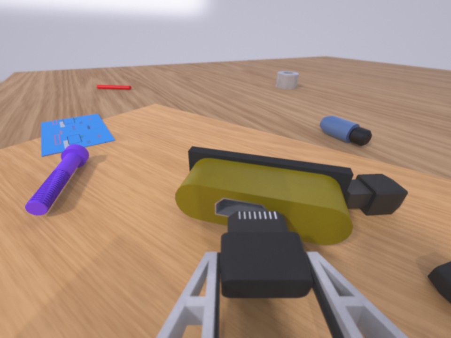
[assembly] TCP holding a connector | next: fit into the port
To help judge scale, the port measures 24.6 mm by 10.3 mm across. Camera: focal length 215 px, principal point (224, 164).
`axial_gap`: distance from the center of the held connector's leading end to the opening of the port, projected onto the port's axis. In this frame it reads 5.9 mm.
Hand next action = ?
Tilt the connector's back end 14° left and 4° to the near side, pivoting on its leading end. Shift the connector 7 mm left and 3 mm to the far side. Then push it straight in.
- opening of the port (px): (241, 210)
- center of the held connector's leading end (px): (255, 218)
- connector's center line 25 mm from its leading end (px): (264, 279)
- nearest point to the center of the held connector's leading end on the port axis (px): (239, 219)
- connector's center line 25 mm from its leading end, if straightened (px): (246, 273)
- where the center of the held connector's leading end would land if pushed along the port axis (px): (257, 209)
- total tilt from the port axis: 15°
